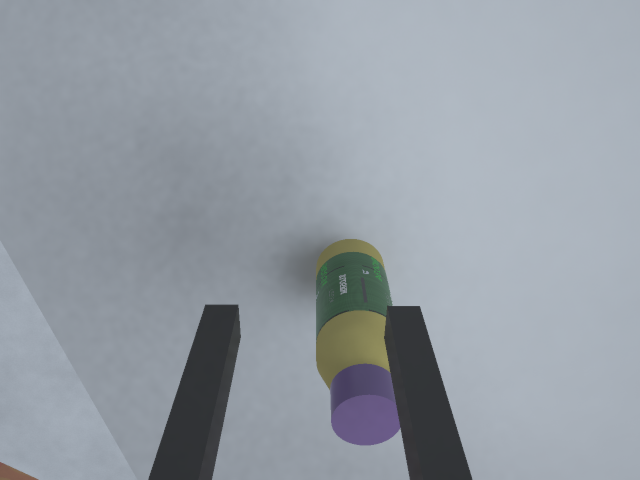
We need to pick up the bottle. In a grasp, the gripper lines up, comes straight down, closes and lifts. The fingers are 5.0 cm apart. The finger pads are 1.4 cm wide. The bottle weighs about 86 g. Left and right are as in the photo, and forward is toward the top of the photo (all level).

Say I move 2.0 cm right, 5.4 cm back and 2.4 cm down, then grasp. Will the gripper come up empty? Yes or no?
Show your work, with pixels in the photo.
Open fingertips: (302, 385) and (417, 386)
Their height above the table: 8.9 cm
Way in: clear.
The fingers overlap it by 2.4 cm from their tips.
Width at the pads: 3.0 cm
Once gripped, the pads press on it about 20° from head-on.
Weight: about 86 g
Center of mass: (355, 322), 0.5 cm horizontally from the middle of where it's gripped
The pads can hold that.
Answer: No

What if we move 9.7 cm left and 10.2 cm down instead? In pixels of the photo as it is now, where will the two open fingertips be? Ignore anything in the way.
(79, 199) and (176, 200)

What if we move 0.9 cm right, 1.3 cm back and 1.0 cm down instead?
(271, 329) and (404, 330)

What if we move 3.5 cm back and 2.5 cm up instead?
(238, 448) and (387, 449)

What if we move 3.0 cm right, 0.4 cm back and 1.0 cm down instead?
(326, 311) and (462, 312)
